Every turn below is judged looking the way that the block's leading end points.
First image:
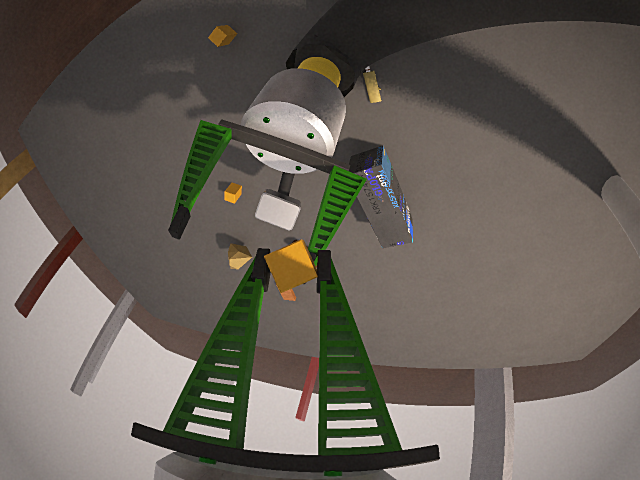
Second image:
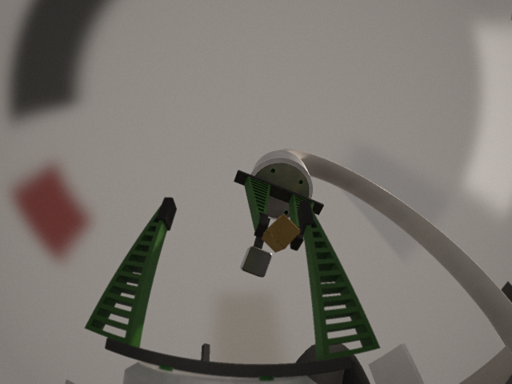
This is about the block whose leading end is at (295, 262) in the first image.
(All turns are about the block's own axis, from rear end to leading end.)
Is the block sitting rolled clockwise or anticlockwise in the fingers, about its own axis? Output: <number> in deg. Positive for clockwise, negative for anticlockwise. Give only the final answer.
-25.5
